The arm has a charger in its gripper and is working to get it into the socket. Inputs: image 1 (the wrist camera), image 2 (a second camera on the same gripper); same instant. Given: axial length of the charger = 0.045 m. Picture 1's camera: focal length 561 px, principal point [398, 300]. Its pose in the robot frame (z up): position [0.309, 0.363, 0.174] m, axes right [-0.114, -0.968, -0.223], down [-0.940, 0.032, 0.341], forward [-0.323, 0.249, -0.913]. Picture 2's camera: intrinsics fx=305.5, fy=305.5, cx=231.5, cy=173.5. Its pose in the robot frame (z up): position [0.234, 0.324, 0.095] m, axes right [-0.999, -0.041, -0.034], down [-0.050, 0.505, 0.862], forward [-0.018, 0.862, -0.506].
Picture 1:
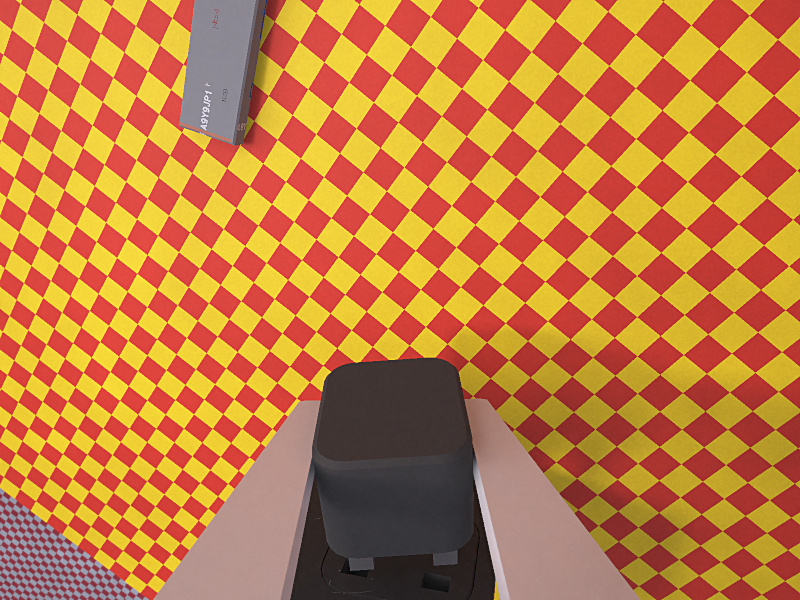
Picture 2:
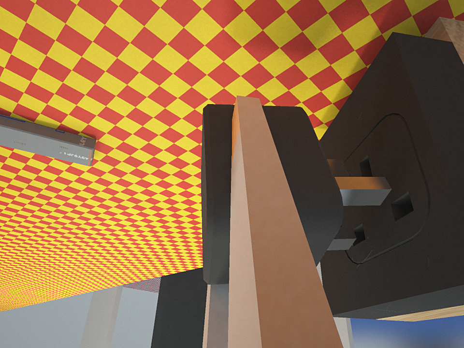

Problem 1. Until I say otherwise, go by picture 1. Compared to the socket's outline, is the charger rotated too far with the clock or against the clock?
against
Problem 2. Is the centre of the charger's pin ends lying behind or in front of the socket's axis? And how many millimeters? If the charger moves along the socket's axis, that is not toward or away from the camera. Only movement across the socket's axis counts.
0.0 mm
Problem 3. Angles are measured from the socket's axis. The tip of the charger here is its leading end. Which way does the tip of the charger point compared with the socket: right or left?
Right
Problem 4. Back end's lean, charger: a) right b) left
b
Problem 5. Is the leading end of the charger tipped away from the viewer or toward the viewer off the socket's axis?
away
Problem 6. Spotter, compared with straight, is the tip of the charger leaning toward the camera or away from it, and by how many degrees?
Away from the camera, 5°
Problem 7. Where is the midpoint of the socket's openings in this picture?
[403, 548]
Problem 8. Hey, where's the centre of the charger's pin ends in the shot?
[403, 533]
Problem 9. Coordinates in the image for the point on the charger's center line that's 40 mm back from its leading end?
[392, 418]
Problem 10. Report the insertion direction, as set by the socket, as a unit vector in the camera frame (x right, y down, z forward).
[0.01, 0.94, 0.35]
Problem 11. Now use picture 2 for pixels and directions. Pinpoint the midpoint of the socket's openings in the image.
[370, 192]
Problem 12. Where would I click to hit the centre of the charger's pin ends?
[354, 190]
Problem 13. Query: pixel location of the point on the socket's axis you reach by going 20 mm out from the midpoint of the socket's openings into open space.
[306, 185]
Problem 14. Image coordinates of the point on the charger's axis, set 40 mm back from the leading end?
[220, 191]
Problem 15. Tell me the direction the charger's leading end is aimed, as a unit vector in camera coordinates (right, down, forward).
[0.99, 0.00, 0.13]
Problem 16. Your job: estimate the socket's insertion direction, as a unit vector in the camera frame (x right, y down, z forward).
[0.99, 0.11, 0.11]
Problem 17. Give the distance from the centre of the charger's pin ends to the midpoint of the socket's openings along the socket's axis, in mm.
5.3 mm
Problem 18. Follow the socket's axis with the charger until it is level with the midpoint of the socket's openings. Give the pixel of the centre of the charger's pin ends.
[370, 192]
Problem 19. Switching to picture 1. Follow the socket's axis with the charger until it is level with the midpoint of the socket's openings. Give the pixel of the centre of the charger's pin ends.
[403, 548]
